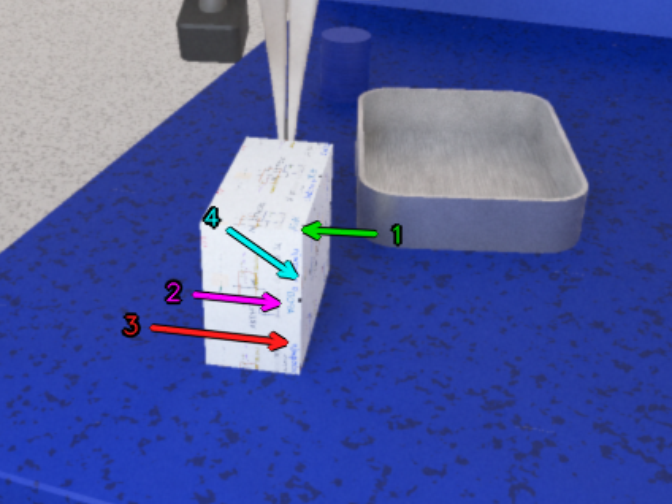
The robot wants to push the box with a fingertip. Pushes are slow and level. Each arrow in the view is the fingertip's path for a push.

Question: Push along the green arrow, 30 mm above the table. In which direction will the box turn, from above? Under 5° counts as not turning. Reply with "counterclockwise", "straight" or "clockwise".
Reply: counterclockwise
